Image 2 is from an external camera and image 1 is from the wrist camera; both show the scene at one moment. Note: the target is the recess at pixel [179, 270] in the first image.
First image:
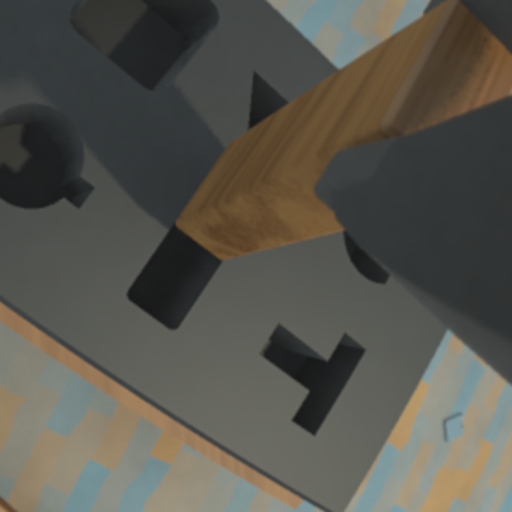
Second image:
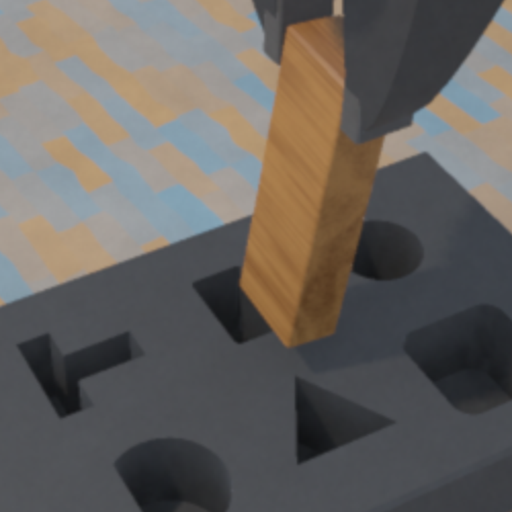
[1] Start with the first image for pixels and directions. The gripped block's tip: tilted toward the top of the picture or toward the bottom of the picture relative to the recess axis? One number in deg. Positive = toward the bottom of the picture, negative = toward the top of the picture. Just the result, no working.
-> 5.8

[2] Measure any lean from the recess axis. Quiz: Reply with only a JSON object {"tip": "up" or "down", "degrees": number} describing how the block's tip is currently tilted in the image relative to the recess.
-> {"tip": "down", "degrees": 5.8}

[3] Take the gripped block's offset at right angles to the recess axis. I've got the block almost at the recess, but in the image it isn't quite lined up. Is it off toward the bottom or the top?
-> top

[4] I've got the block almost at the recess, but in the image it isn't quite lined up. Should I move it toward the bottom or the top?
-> bottom

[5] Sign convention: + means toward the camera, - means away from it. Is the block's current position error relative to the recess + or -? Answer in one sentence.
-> The error is -.

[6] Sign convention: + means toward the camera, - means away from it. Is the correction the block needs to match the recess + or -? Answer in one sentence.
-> The correction is +.

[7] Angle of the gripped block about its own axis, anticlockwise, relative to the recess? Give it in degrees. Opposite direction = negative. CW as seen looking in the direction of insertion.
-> 0.0

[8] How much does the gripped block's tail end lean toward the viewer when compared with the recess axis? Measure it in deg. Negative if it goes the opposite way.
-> 2.8
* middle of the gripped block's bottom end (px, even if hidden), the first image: [226, 200]
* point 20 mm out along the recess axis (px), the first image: [209, 272]
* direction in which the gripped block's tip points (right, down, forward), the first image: [-0.36, 0.09, 0.93]
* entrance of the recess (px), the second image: [238, 303]
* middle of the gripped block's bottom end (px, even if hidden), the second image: [286, 309]
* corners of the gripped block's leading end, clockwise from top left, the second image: [242, 286], [284, 274], [330, 333], [288, 347]
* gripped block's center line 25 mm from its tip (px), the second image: [300, 245]
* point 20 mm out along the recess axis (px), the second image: [240, 254]
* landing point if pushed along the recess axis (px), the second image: [284, 340]
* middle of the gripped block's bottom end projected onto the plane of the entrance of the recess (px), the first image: [207, 204]

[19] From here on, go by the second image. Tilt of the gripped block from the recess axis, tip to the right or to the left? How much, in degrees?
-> 6.4° left
